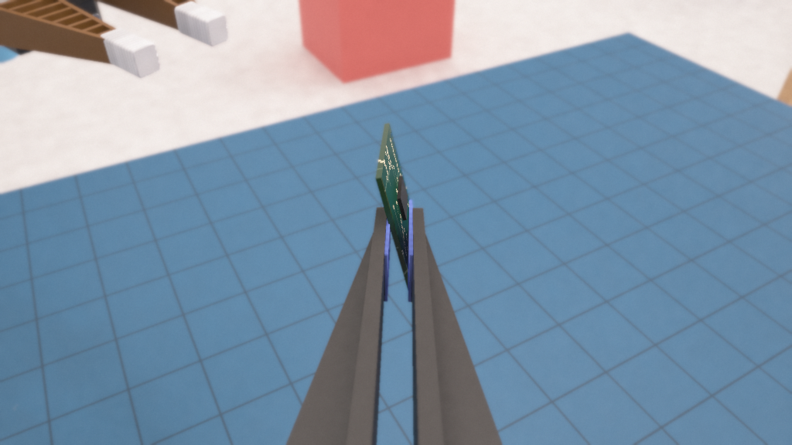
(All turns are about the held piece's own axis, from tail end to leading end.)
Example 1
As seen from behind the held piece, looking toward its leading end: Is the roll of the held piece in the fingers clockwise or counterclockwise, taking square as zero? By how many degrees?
Counterclockwise, 15 degrees
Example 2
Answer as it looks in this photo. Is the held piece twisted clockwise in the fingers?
No
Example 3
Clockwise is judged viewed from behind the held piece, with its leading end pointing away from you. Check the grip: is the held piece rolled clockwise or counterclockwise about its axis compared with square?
Counterclockwise
